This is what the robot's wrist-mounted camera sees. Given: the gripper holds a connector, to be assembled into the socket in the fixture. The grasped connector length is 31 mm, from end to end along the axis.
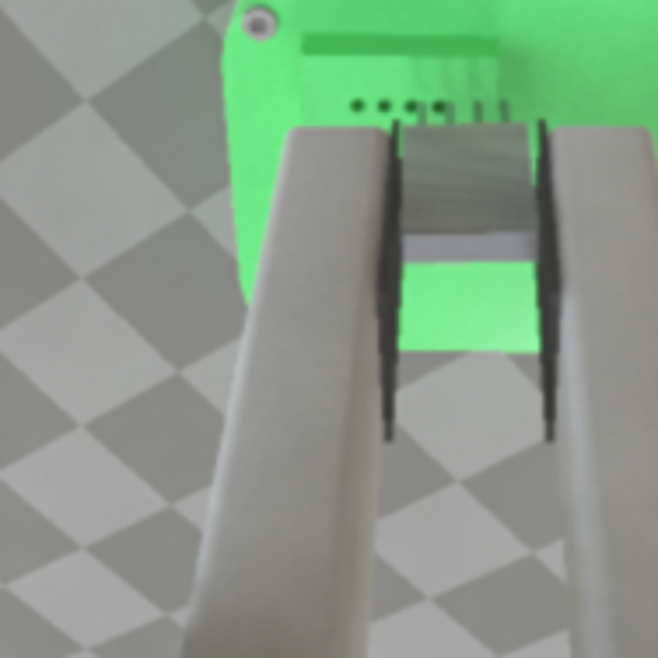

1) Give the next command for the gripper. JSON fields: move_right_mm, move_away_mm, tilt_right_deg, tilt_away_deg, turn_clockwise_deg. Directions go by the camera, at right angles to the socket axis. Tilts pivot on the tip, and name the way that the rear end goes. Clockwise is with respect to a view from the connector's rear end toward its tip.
{"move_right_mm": -8.3, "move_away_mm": 1.6, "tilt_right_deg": -2, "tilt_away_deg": 0, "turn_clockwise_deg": 1}
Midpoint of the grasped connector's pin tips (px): (463, 104)
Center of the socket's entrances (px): (398, 107)
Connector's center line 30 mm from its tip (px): (470, 243)
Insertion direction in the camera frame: [0.00, -0.48, 0.88]
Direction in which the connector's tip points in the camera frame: [-0.03, -0.48, 0.88]
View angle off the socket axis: 31°
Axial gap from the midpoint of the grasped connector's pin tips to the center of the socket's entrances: 1 mm
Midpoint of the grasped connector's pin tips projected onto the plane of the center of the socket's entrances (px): (463, 99)
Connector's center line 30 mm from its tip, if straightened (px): (462, 243)
